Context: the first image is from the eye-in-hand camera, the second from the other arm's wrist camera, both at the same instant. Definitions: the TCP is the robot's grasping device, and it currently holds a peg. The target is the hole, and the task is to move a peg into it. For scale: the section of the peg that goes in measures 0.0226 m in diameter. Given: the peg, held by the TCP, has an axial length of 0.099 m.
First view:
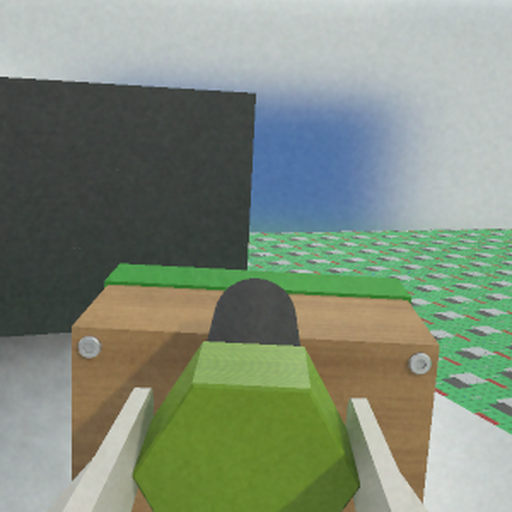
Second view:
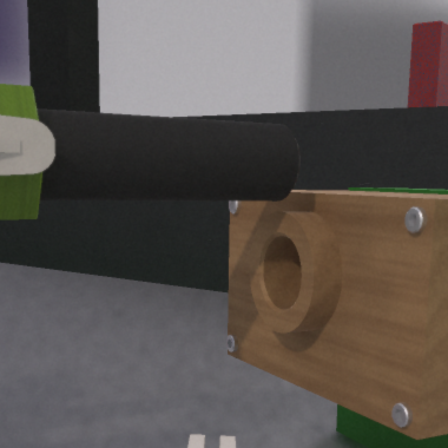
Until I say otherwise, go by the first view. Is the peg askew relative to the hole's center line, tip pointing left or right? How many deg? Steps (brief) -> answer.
Tip at (255, 316)
50 mm back along its center line: (252, 376)
If it were straight, that would be at (252, 376)
The difference has a component of 0.0 px left
At about 4.63 px/mm, that's 0.0 / 4.63 = 0.0 mm
Its tail end leans asin(0.0 / 50) = 0° that way
Answer: 0°

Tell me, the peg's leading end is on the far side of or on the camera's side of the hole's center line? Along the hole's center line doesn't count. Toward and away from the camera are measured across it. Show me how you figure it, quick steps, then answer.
The first view: tip at (255, 316), hole at (247, 428)
The second view: tip at (283, 163), hole at (279, 272)
Let g be the gap along the axis, d the offset away from the first view's camera, and s the offset to the right in the first view
s ≈ 0.5 mm
In the first view it looks -30.6 mm out along the axis: 0.39 g + 0.92 d = -30.6
In the second view it looks -2.7 mm out along the axis: 0.85 g + 0.08 d - 0.52 s = -2.7
Solving: g = 0.3 mm, d = -33.4 mm
Answer: camera's side
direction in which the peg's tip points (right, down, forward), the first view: [-0.02, -0.23, 0.97]
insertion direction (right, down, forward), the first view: [-0.02, -0.23, 0.97]
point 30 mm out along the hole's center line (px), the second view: (192, 277)
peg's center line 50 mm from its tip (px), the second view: (126, 157)
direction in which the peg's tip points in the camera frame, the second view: [0.88, -0.08, 0.48]
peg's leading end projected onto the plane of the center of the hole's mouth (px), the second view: (283, 163)
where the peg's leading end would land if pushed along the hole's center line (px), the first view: (255, 316)

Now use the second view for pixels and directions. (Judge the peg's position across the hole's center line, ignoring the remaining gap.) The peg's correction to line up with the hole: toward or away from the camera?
Away
